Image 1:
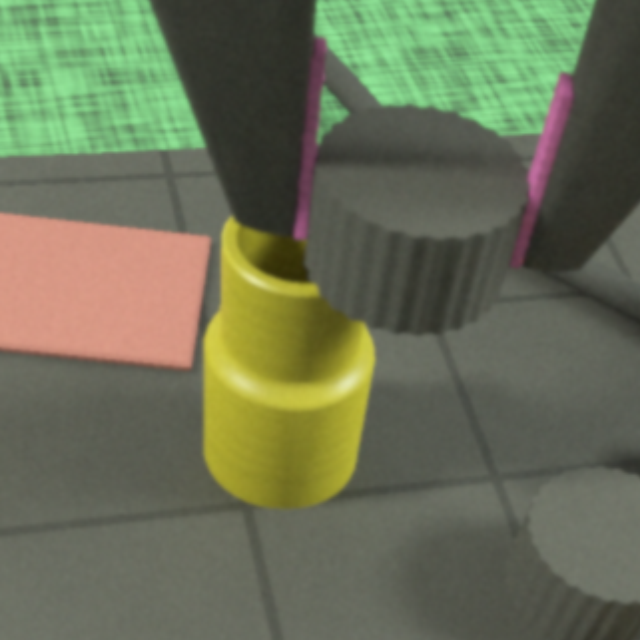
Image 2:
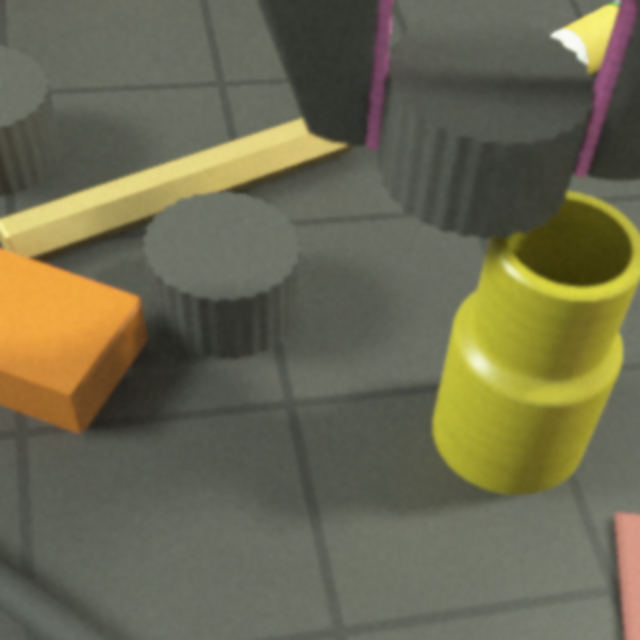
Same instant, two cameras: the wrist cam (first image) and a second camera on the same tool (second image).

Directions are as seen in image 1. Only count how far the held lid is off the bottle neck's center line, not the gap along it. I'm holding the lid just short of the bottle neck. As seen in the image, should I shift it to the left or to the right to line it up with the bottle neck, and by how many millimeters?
To the left, 13.3 mm
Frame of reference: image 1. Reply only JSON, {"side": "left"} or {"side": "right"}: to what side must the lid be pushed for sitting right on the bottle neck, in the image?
{"side": "left"}
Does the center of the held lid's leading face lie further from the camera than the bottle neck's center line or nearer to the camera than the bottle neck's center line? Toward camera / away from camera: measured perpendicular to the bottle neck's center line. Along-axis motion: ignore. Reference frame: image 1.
nearer
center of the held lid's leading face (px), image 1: [404, 266]
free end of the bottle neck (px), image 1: [300, 241]
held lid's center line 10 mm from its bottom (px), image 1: [418, 193]
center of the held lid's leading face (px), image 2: [472, 171]
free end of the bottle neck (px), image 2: [569, 241]
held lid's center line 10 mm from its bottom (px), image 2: [487, 99]
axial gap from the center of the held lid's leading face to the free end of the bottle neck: 3.3 mm
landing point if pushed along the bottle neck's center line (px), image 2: [468, 193]
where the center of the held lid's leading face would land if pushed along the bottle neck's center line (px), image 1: [399, 288]
